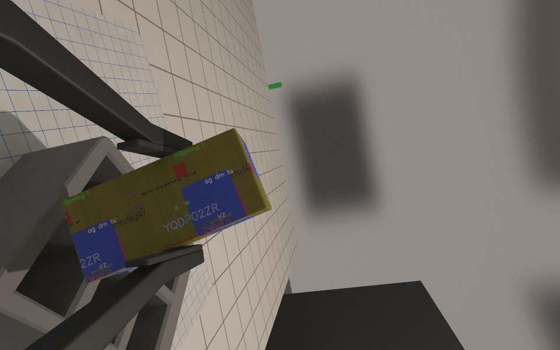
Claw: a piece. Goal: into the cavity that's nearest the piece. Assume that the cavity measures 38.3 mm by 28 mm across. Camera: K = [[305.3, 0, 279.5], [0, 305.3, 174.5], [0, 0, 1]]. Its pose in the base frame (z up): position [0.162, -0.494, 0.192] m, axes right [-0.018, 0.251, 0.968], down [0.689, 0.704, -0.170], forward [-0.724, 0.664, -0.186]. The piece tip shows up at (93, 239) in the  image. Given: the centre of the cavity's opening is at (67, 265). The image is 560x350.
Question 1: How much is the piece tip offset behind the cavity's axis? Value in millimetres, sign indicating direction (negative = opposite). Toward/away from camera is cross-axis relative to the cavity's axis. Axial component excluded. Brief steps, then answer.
Tip at (93, 239), cavity at (67, 265)
Gap along the axis ≈ 20.7 mm
Pushed straight in, it lands at (55, 245)
Its miss has a component of 11.4 px toward the viewer
Scale that way ≈ 1.9 px/mm
Offset = 11.4 / 1.9 = 6.0 mm
Final answer: -6.0

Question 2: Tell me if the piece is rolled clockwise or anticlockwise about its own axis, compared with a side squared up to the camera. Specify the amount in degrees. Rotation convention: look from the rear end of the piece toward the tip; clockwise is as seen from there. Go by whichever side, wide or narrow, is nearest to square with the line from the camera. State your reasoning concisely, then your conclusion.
Across its tip, its midline runs from (82, 203) to (105, 276)
Square to the camera, that would run from (77, 204) to (109, 274)
So it's rolled about 11° clockwise
Final answer: Clockwise, 11°

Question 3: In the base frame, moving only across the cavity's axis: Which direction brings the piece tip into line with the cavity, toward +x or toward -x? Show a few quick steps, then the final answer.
Move toward the bottom of the picture ≈ 10.1 mm, along [0.78, 0.62, 0.00]
Move away from the viewer ≈ 6.0 mm, along [-0.62, 0.78, 0.00]
x: 10.1 × 0.78 + 6.0 × -0.62 = 4.2 mm
Final answer: +x

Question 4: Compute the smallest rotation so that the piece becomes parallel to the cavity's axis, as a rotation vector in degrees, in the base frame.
[-2, 17, 0]

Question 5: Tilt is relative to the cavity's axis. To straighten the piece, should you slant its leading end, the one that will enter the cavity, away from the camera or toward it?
away

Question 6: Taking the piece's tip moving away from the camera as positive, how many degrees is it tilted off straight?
-9°

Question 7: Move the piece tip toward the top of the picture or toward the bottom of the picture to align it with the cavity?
Down

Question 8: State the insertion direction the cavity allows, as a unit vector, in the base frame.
[0.00, 0.00, -1.00]

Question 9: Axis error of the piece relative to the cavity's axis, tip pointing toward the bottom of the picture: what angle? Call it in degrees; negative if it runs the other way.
14

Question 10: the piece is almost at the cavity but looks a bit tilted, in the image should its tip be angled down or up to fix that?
its tip should be angled up.

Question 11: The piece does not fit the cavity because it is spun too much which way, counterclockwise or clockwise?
counterclockwise

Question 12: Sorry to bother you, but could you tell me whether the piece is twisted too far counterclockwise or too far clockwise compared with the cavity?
Counterclockwise

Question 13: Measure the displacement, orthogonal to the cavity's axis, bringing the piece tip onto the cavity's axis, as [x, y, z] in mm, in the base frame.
[4.2, 10.9, 0.0]

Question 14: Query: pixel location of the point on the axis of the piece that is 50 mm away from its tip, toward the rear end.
(193, 197)

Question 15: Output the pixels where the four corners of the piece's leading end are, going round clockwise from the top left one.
(61, 202), (99, 204), (121, 271), (85, 282)

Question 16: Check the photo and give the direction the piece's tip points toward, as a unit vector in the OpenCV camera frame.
[-0.92, 0.39, 0.00]

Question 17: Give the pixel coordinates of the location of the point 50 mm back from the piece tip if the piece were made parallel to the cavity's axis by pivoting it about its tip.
(193, 224)
